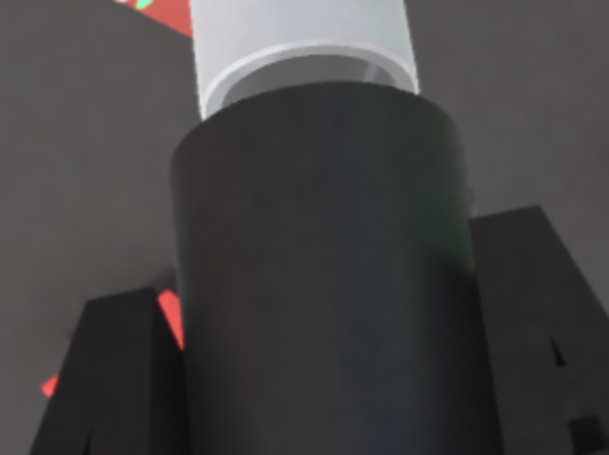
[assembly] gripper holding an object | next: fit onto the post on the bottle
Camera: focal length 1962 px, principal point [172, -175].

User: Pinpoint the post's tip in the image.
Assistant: [310, 104]

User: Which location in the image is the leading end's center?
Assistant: [314, 160]

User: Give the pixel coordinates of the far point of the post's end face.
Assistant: [317, 160]

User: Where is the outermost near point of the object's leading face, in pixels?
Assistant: [303, 80]

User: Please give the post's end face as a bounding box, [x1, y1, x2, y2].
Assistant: [201, 42, 419, 161]

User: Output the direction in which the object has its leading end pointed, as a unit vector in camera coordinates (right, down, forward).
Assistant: [-0.08, -0.75, 0.65]

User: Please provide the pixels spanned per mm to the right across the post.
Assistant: 15.1

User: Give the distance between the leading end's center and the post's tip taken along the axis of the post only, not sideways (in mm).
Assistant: 4 mm

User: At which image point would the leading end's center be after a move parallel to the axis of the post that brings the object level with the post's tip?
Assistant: [307, 103]

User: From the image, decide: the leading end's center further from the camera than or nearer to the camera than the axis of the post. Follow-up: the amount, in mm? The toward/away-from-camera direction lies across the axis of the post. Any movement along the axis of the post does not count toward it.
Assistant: 0 mm

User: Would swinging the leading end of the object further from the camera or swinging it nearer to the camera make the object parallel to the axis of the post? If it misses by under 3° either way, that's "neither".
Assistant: neither

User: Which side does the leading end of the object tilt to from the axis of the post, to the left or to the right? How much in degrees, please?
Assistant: 0°
